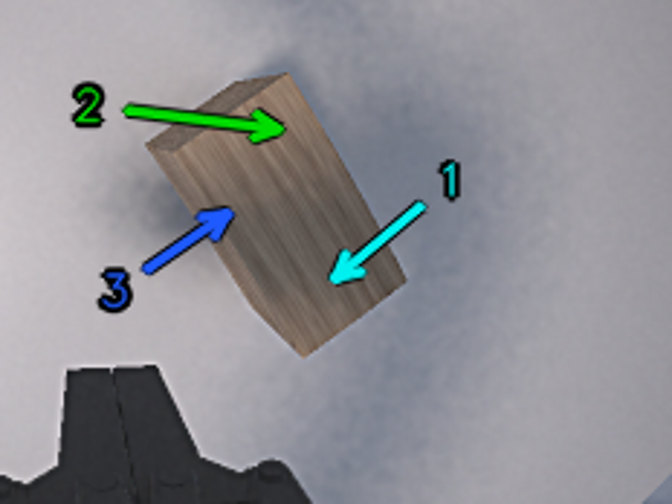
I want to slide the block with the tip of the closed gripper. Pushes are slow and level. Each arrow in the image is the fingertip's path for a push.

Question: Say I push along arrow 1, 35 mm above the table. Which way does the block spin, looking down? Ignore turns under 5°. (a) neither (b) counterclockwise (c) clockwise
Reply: c
